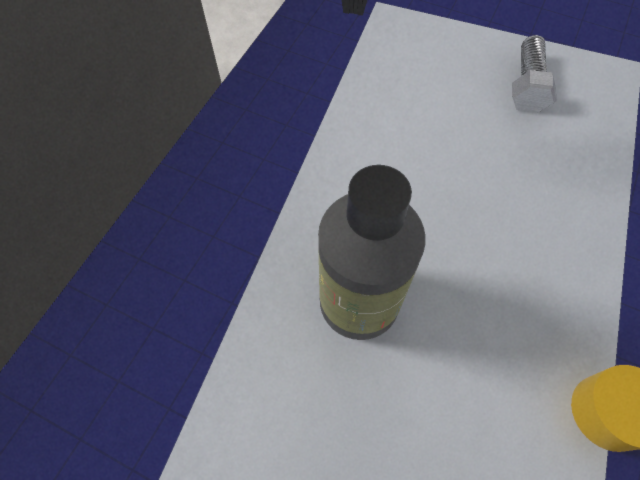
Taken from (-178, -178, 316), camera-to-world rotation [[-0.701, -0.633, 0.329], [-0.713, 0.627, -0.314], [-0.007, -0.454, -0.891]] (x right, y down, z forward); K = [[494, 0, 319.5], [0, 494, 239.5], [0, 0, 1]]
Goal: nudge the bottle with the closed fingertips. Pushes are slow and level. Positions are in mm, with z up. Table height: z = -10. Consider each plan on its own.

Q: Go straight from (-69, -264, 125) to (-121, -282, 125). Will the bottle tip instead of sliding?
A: Yes.

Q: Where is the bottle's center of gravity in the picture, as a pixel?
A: (365, 266)

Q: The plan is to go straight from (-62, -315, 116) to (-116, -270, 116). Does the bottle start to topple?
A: Yes
